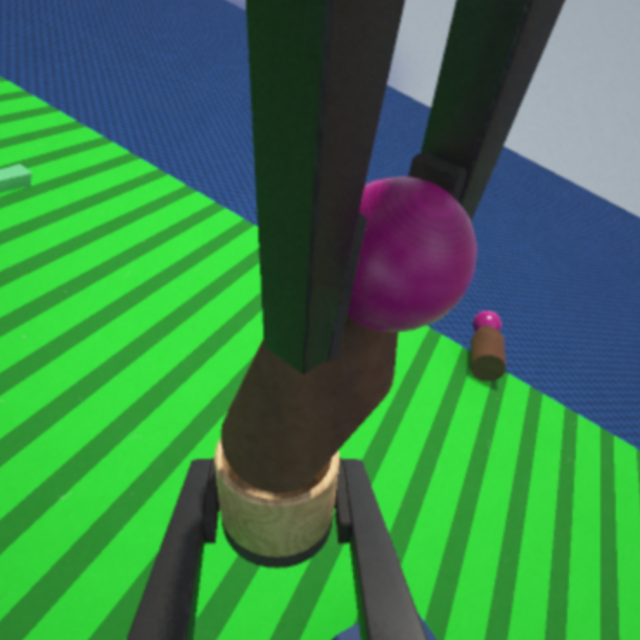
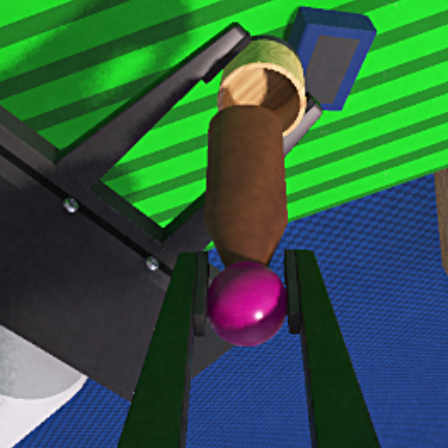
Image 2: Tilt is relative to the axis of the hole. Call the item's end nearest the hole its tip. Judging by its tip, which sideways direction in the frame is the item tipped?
Left
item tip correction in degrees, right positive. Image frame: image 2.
4.6
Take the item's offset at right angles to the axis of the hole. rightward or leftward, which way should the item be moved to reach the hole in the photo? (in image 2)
rightward
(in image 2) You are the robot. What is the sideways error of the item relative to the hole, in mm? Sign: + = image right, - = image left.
-3.9 mm
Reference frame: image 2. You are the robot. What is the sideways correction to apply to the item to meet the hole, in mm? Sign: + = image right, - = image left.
+3.9 mm
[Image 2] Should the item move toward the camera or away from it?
toward
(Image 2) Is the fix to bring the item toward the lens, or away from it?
Toward the lens, 3.2 mm.
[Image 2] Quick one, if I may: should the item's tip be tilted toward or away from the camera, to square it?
Away
